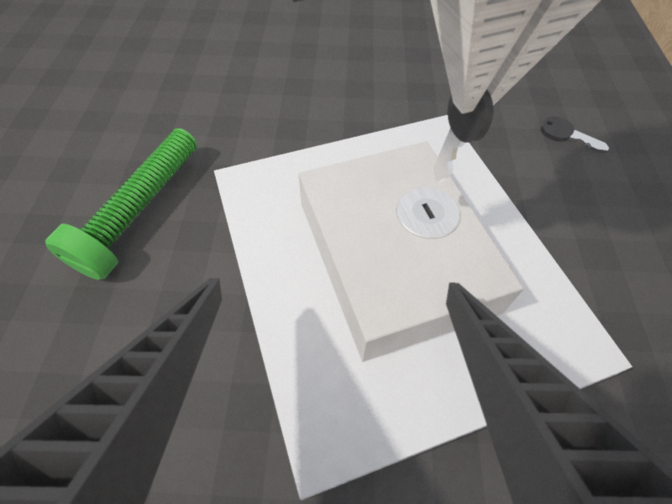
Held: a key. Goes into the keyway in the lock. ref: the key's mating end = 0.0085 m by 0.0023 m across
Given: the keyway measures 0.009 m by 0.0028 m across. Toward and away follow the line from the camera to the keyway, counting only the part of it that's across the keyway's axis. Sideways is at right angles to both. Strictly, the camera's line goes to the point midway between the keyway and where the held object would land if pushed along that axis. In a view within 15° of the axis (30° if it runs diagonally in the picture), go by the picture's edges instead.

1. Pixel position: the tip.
(438, 179)
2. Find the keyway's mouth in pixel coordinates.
(428, 211)
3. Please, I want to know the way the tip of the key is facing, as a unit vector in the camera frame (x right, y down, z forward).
[-0.12, 0.58, 0.81]
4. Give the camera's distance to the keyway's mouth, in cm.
19.4 cm
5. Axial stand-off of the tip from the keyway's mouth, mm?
22.1 mm
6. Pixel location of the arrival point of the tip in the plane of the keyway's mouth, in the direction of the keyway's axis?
(427, 213)
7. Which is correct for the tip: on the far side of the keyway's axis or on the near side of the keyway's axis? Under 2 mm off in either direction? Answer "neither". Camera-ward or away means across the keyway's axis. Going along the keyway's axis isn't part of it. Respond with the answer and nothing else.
neither
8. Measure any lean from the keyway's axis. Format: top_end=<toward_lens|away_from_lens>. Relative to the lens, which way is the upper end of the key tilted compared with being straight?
top_end=away_from_lens
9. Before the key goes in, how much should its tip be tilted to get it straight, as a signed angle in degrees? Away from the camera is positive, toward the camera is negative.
+5°
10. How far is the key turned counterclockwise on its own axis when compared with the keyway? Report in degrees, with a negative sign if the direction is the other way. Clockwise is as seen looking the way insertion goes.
2
